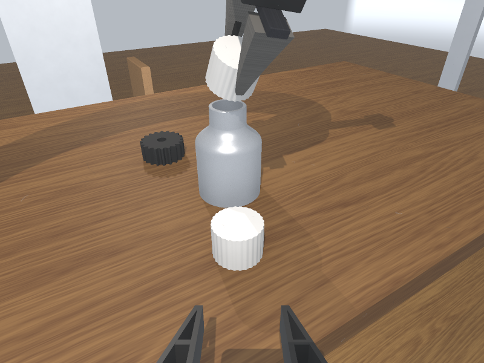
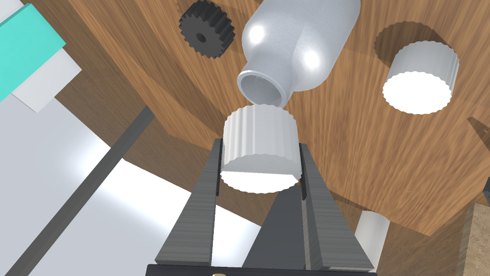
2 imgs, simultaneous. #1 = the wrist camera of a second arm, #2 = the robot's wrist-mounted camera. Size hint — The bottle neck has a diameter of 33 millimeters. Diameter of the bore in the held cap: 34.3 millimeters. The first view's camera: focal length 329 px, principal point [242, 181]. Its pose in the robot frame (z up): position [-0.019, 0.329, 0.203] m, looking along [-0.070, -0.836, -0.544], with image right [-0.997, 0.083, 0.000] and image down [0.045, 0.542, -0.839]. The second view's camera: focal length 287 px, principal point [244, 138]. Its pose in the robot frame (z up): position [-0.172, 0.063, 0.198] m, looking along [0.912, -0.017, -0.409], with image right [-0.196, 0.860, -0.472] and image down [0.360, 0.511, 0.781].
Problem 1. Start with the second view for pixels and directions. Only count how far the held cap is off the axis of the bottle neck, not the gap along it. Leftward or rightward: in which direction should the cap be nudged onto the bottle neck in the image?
Leftward
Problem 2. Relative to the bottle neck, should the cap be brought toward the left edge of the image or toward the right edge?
It should be brought toward the left edge.
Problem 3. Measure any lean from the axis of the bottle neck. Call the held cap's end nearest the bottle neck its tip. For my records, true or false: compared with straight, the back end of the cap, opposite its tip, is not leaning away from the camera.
True
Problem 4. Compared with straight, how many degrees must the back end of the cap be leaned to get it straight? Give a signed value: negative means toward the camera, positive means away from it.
+16°
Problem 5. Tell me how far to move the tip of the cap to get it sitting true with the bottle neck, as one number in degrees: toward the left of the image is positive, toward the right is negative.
-24°
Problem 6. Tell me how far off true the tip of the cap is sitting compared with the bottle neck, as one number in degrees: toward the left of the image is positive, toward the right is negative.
24°
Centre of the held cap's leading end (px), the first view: [229, 83]
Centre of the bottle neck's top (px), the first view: [227, 105]
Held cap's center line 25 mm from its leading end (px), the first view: [238, 57]
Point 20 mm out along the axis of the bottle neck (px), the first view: [227, 81]
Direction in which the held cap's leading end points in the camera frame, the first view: [-0.28, 0.53, 0.80]
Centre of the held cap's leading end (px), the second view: [260, 128]
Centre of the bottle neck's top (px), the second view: [260, 92]
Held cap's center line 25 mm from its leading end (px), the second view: [260, 168]
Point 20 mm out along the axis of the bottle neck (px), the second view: [244, 118]
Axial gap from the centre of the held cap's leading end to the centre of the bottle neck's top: 21.7 mm
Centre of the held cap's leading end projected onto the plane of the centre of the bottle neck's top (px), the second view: [276, 100]
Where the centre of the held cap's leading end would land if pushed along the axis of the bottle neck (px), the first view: [230, 109]
